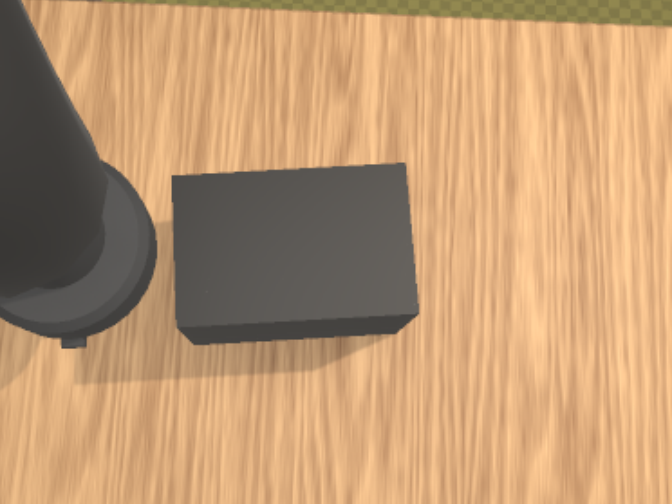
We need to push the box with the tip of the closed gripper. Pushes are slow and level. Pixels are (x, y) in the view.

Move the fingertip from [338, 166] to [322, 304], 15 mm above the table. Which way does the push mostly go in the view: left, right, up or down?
down

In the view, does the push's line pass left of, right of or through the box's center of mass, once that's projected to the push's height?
Right of it

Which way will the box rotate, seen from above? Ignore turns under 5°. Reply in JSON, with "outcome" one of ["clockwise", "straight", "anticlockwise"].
{"outcome": "clockwise"}
